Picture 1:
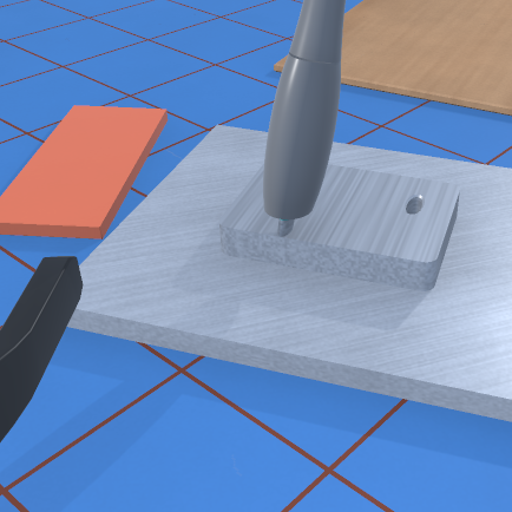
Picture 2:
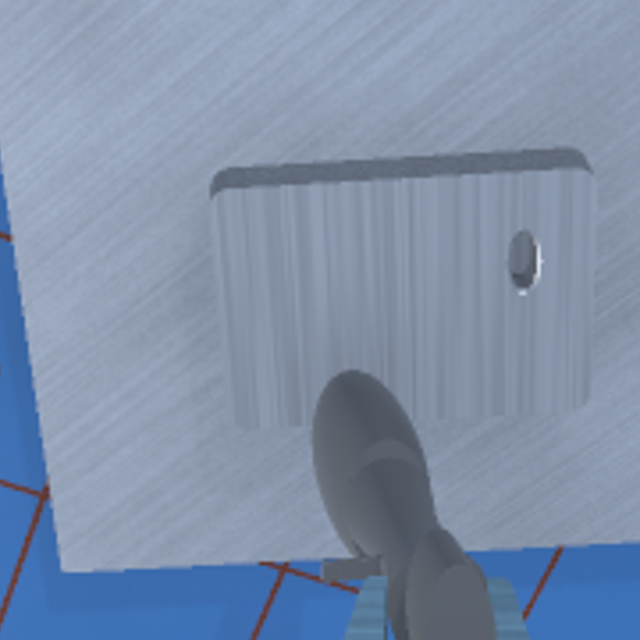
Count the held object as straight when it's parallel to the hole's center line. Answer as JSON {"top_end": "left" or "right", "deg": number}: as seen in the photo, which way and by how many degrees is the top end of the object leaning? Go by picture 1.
{"top_end": "right", "deg": 9}
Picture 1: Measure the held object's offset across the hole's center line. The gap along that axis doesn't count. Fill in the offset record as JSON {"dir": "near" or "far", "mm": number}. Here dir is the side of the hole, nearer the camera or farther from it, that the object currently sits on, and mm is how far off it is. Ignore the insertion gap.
{"dir": "near", "mm": 14}
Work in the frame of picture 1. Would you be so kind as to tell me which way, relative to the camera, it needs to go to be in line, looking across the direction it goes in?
Away from the camera
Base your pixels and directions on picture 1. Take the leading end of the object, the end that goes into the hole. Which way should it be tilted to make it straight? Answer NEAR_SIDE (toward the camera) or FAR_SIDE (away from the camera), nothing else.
FAR_SIDE
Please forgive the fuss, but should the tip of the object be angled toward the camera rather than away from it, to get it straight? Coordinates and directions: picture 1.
No
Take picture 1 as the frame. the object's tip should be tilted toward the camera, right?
no
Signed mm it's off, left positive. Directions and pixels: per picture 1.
28 mm
